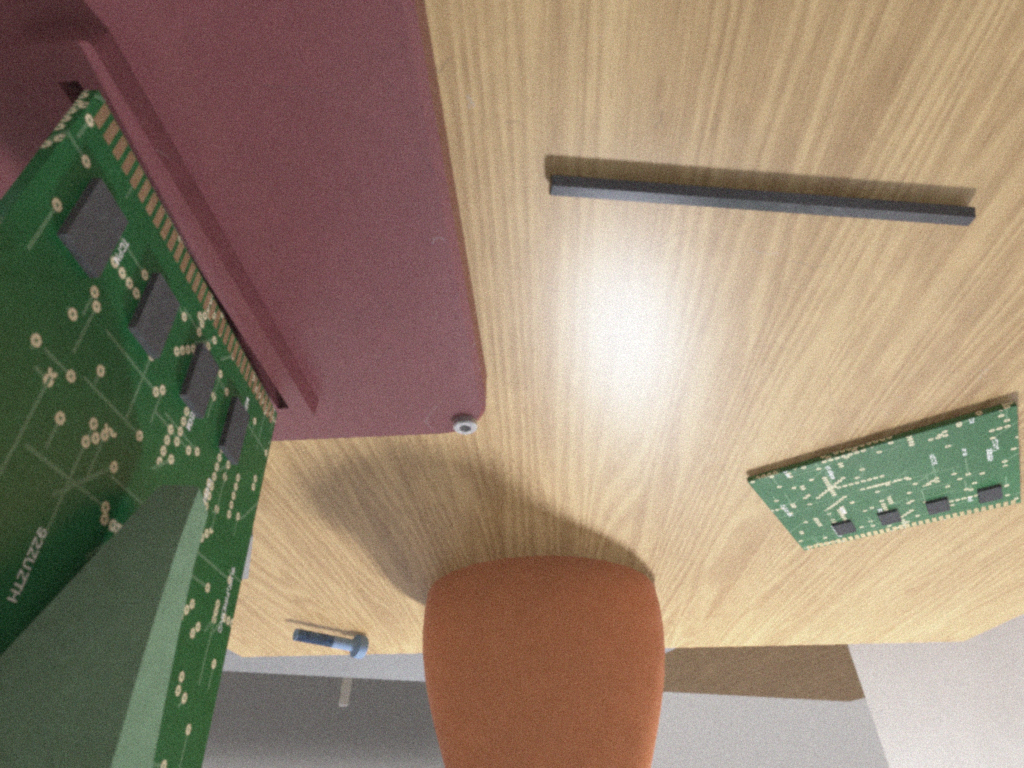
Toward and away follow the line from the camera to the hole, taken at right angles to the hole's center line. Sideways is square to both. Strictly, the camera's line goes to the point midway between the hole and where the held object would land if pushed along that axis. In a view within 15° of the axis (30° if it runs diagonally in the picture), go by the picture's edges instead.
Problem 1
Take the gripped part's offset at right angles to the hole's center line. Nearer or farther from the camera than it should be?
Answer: nearer
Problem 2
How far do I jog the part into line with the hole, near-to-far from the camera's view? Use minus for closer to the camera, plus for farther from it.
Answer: +1.6 mm
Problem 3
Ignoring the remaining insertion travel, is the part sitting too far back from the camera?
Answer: No.
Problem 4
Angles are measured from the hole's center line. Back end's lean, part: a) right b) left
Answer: a
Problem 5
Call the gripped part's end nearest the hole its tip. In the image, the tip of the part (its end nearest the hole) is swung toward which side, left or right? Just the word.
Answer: left
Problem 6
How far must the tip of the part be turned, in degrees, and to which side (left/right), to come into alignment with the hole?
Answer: 3 degrees, right
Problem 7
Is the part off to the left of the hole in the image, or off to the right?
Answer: It's off to the right.
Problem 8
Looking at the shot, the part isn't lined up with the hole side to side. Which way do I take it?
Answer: Left
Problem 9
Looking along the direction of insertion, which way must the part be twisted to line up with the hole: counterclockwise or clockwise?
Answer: counterclockwise
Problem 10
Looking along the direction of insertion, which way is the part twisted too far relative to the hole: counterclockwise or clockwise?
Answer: clockwise
